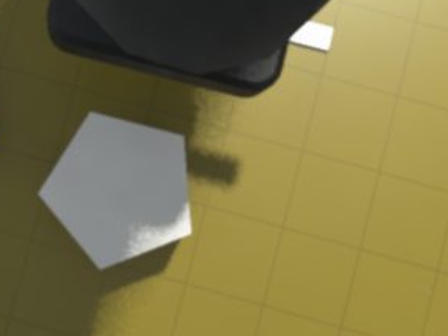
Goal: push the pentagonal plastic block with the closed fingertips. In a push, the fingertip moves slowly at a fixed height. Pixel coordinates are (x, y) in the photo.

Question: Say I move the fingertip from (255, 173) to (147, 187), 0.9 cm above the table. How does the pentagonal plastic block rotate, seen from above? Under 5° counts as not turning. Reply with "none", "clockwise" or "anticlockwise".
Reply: none
